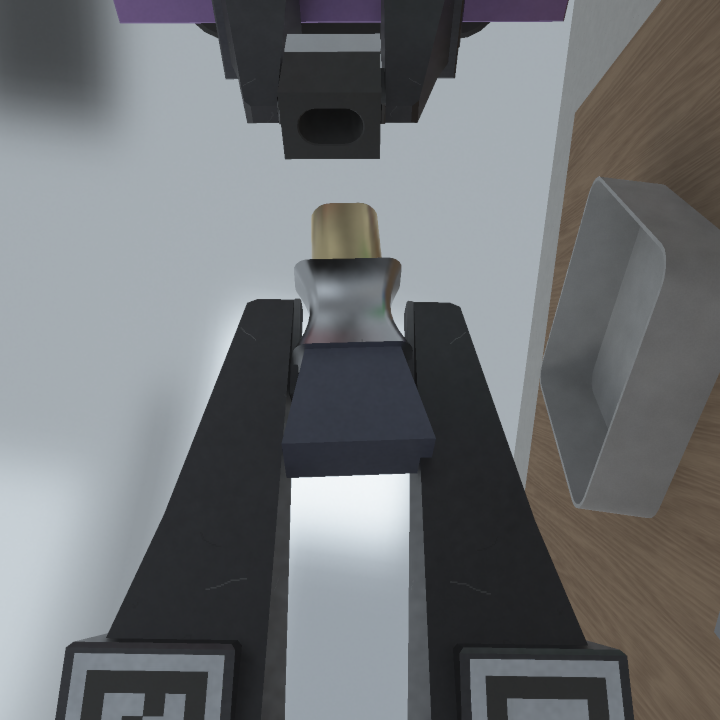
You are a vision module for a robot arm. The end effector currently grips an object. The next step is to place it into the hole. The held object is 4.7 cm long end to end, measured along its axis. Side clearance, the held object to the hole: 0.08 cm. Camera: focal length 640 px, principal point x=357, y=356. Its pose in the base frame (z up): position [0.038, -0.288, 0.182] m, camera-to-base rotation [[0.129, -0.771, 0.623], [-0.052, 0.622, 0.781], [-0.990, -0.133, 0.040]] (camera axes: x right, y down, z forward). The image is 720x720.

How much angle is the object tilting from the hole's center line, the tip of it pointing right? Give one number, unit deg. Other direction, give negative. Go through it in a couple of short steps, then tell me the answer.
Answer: Tip at x=344, y=217
30 mm back along its center line: x=352, y=354
If it were straight, that would be at x=339, y=354
The difference has a component of 12.9 px right
At about 7.11 px/mm, that's 12.9 / 7.11 = 1.8 mm
Its rear end leans asin(1.8 / 30) = 3° that way, so its tip points left
Answer: -3

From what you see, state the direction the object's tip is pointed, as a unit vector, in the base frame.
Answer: [0.98, 0.00, 0.18]

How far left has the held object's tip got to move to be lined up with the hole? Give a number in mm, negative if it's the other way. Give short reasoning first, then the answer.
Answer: Tip at x=344, y=217, hole at x=330, y=127
Gap along the axis ≈ 28.1 mm
Pushed straight in, it lands at x=347, y=125
Its miss has a component of 16.5 px right
Scale that way ≈ 5.07 px/mm
Offset = 16.5 / 5.07 = 3.3 mm
Answer: 3.3

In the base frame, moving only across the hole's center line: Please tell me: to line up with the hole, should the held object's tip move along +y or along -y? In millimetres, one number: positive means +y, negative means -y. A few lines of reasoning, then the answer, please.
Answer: Move right ≈ -3.3 mm, along [0.12, 0.02, -0.99]
Move to the far side ≈ 0.7 mm, along [0.00, 1.00, 0.02]
y: -3.3 × 0.02 + 0.7 × 1.0 = 0.6 mm
Answer: 0.6

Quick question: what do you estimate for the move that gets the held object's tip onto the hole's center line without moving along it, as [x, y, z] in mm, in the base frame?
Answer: [-0.4, 0.7, 3.2]

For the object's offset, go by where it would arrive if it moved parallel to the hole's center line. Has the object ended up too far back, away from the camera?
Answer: No

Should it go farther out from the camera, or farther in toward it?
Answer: Farther out from the camera, 0.7 mm.

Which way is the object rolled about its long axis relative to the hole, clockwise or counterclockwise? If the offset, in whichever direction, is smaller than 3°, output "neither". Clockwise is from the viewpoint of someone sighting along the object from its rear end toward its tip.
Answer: neither

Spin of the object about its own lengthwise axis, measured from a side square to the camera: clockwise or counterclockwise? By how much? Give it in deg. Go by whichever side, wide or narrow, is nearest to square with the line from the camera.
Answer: clockwise, 3°

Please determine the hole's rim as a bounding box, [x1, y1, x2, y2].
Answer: [298, 109, 362, 144]

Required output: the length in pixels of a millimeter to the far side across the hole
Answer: 4.6

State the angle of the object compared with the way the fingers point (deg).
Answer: 20°

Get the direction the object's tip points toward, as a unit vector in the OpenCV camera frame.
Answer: [-0.05, -0.78, 0.62]
